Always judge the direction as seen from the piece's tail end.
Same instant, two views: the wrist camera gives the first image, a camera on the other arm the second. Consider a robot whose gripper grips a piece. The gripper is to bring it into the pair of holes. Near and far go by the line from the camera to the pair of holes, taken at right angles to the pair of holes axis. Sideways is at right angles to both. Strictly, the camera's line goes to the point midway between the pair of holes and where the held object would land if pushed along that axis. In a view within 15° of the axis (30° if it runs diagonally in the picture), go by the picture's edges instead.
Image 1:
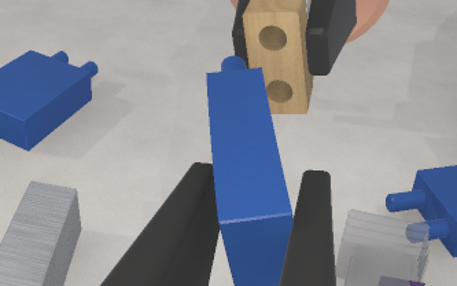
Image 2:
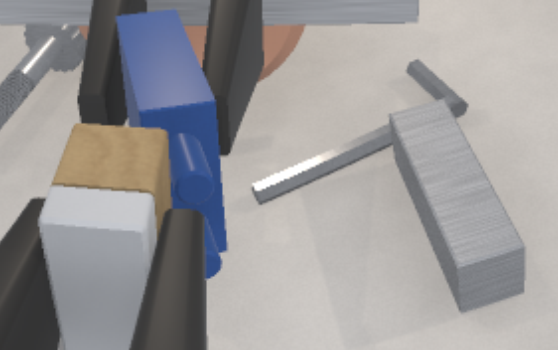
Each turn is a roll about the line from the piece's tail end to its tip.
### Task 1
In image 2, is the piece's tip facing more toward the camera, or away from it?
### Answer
toward
